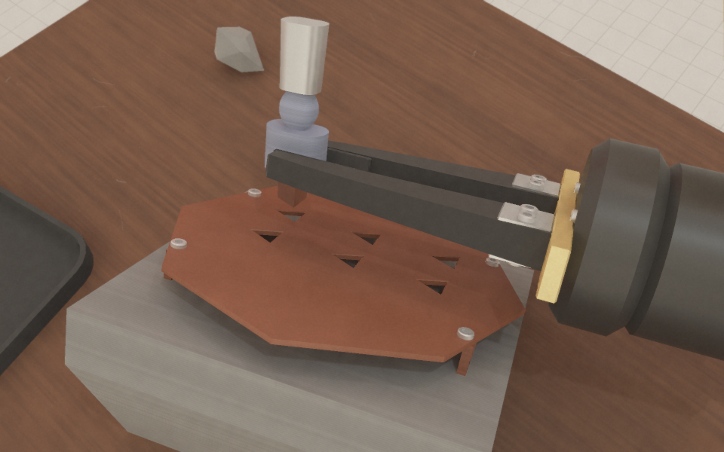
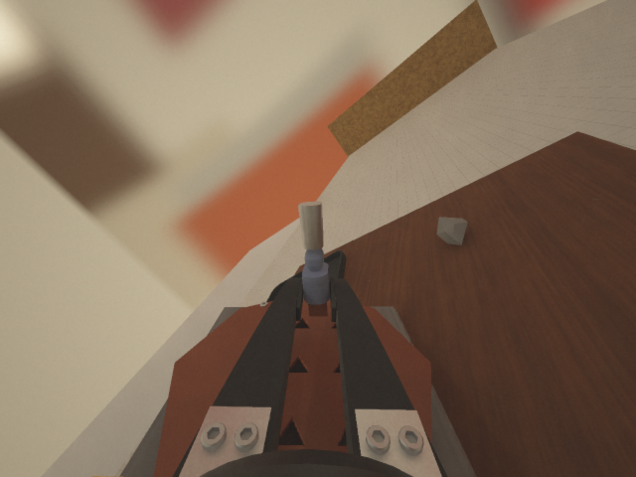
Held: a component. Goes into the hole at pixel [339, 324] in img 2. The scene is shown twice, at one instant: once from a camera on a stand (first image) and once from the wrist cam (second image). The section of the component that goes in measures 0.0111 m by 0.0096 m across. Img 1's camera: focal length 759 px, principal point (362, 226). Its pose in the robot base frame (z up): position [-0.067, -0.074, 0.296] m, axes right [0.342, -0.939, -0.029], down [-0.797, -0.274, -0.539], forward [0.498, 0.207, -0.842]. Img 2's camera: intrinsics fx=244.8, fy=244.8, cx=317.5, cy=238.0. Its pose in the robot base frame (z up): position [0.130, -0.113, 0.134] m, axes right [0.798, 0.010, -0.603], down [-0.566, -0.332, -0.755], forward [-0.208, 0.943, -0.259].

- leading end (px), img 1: (292, 201)
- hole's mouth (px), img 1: (292, 214)
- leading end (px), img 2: (319, 313)
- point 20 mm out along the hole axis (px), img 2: (340, 297)
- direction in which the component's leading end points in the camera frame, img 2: [0.07, 0.96, 0.27]
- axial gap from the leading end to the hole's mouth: 11.1 mm
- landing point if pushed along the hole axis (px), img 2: (319, 328)
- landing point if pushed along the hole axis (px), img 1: (288, 227)

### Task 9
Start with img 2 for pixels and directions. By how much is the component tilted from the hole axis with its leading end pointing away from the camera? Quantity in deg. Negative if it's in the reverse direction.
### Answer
-3

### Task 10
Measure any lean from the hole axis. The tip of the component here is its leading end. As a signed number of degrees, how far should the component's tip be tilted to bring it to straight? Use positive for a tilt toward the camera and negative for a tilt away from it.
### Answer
-3°

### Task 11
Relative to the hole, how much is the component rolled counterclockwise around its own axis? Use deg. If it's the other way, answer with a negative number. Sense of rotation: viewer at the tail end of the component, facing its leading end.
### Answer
-4

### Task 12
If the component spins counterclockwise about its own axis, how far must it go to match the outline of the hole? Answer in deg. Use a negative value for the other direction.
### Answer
4

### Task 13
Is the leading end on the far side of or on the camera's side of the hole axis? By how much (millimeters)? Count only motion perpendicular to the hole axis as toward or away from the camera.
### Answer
camera's side, 4.2 mm

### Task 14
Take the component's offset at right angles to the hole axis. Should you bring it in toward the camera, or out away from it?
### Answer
Out away from it

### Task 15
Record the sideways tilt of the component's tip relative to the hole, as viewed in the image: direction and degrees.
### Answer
Right, 4°

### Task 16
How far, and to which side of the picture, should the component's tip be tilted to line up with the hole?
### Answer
4° to the left

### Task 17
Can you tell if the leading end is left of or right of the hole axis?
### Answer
left

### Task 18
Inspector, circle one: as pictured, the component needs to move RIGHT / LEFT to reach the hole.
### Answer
Right

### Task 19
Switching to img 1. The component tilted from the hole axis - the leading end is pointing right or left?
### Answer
right

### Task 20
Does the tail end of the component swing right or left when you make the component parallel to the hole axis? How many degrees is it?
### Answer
right, 5°
